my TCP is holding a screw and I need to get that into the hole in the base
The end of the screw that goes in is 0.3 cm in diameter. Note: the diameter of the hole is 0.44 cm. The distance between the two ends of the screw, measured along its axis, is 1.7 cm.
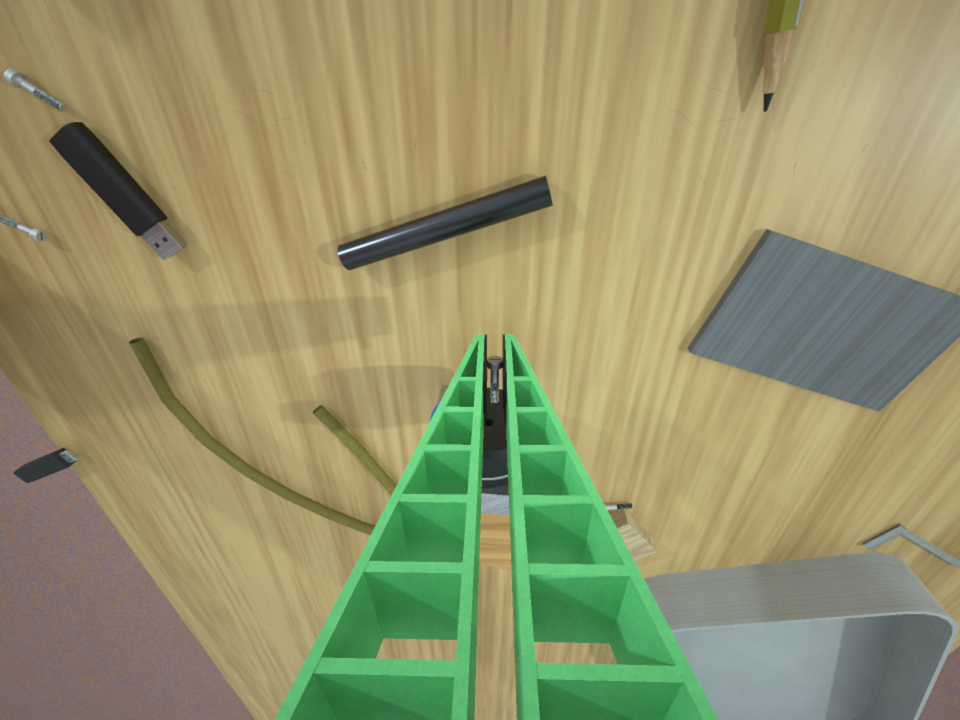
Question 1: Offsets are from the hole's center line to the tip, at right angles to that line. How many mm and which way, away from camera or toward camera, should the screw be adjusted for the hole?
4.2 mm away from the camera.

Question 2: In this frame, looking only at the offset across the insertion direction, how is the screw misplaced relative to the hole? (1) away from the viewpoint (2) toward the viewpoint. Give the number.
2

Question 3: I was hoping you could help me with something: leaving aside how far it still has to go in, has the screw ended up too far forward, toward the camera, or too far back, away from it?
forward

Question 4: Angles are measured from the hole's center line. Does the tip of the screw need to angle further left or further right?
Further left

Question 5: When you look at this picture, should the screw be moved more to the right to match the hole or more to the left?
left

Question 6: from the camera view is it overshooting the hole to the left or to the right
to the right
